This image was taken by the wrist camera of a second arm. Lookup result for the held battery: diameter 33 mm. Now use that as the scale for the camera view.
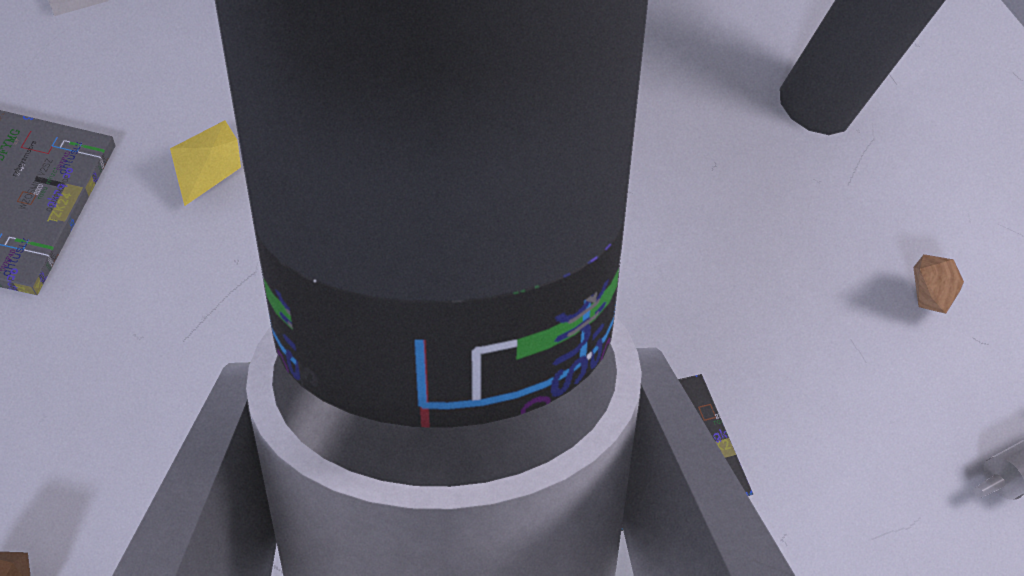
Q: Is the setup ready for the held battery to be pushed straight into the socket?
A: Yes. It's lined up and straight, so push it straight in.
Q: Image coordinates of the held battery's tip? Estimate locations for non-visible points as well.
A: (445, 313)
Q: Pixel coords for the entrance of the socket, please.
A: (446, 358)
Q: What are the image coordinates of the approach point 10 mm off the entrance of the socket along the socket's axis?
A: (444, 277)
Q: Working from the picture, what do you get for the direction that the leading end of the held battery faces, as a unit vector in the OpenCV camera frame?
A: [-0.02, 0.83, 0.56]
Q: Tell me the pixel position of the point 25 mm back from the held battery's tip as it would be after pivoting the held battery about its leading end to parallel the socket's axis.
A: (437, 67)
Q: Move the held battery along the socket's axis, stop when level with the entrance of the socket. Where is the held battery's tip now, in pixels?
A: (446, 358)
